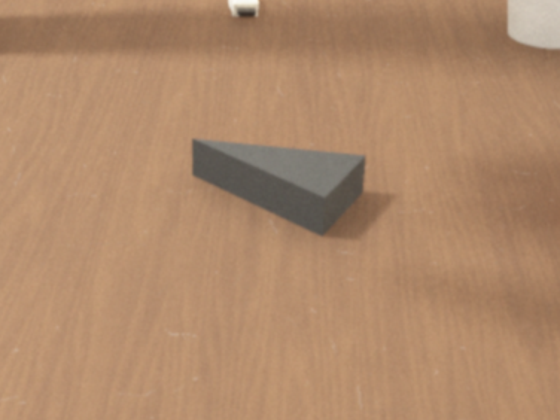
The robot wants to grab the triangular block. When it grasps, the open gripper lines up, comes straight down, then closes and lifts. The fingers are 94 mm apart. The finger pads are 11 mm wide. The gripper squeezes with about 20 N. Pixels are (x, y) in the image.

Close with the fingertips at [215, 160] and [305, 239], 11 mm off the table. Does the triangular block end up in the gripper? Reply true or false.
false
